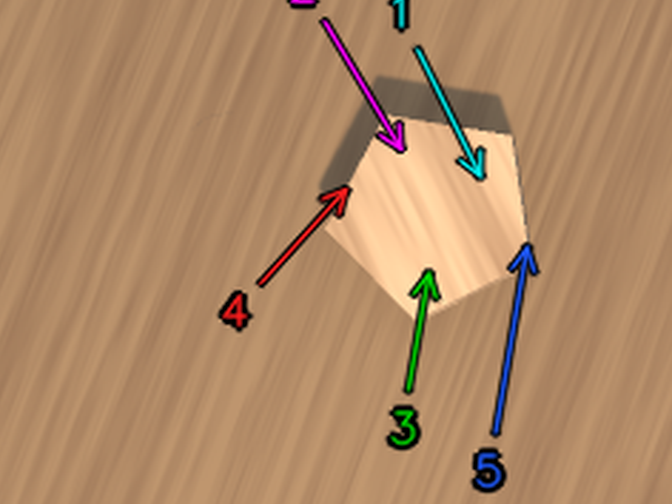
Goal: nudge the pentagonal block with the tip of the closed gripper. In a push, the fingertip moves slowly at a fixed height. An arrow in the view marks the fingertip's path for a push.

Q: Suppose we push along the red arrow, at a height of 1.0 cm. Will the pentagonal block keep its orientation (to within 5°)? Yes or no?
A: No
